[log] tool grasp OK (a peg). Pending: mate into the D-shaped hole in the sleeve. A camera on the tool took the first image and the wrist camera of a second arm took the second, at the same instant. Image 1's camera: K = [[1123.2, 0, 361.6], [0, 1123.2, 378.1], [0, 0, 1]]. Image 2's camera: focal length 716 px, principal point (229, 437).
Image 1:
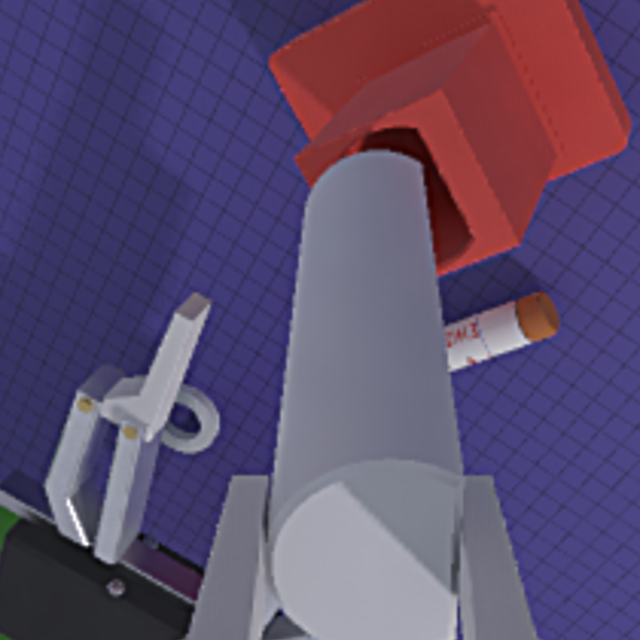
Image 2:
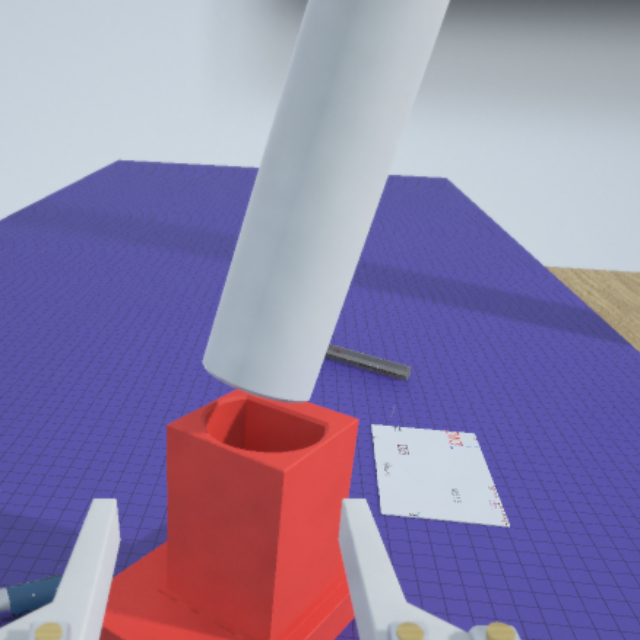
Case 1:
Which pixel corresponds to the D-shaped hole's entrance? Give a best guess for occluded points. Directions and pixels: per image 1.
(405, 201)
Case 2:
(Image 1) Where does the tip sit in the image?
(377, 219)
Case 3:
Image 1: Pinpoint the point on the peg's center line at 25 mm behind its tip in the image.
(379, 265)
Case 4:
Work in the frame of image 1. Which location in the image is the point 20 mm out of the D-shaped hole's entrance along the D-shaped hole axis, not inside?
(381, 235)
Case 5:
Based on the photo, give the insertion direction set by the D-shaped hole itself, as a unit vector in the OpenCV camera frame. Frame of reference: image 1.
[0.29, -0.51, 0.81]
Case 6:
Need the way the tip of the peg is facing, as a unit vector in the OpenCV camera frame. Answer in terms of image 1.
[0.00, -0.50, 0.87]
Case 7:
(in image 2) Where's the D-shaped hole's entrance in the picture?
(264, 421)
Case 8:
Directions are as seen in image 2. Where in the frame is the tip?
(257, 381)
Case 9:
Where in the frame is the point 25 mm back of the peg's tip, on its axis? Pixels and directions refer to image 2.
(284, 297)
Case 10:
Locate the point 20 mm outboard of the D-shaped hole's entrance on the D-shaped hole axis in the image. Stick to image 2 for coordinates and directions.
(269, 357)
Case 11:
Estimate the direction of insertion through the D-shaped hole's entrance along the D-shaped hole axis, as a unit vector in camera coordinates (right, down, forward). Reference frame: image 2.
[-0.04, 0.88, 0.47]
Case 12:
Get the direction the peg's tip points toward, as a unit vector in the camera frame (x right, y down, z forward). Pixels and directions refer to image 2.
[-0.29, 0.90, 0.32]
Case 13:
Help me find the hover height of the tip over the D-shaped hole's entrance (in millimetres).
12.9
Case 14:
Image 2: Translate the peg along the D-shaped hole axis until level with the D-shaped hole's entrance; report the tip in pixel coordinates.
(254, 422)
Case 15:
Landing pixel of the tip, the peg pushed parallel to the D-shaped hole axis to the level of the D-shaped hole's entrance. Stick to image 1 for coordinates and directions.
(392, 198)
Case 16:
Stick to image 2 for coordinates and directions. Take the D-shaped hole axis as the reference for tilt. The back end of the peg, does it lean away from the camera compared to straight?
Yes
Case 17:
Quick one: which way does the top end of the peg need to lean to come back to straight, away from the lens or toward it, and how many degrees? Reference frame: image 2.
Toward the lens, 10°
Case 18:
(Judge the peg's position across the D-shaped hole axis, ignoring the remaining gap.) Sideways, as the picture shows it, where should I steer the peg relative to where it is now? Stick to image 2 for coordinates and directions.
Further right
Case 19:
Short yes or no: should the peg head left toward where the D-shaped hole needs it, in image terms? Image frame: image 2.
No
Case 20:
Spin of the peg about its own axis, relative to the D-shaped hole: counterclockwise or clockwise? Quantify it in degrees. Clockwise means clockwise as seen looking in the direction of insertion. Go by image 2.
29° clockwise
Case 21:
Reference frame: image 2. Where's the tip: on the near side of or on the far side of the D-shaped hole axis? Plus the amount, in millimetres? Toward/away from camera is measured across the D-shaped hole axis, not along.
1.0 mm to the near side
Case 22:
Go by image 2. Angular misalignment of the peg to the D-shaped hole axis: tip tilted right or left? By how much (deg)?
14° left
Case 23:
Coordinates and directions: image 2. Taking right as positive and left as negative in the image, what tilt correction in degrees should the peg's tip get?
14°
